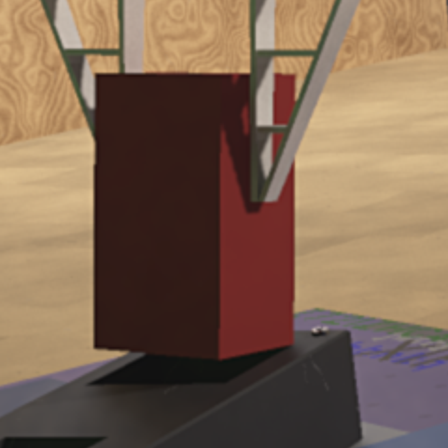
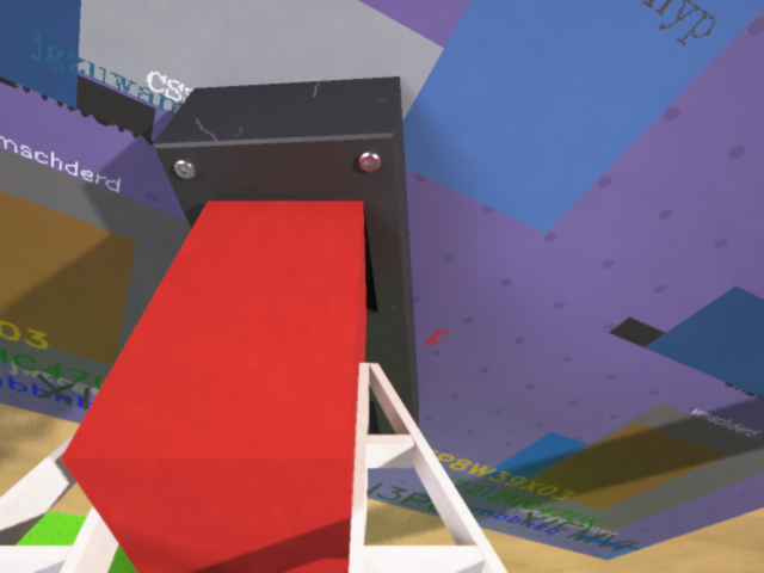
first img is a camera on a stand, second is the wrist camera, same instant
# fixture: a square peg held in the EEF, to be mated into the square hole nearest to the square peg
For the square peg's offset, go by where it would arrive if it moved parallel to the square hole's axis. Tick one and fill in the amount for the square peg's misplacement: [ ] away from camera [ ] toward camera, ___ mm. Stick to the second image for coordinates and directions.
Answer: Toward camera, 4 mm
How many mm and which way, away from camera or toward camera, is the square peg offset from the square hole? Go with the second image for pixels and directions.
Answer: 4 mm toward the camera.
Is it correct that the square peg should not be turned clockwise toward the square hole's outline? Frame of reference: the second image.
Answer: Yes
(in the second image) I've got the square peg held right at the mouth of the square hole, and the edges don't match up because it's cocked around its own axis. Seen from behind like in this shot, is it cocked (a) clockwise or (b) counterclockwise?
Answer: a
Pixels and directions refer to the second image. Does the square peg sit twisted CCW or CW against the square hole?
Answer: It sits twisted 5° CW.
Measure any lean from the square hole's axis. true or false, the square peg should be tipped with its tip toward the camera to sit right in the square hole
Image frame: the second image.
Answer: true
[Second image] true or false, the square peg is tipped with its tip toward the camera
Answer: false
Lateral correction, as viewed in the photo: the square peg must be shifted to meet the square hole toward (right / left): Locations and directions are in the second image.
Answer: Right
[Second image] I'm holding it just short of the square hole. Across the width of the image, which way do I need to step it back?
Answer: To the right.
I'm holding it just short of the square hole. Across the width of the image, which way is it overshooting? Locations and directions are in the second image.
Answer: To the left.
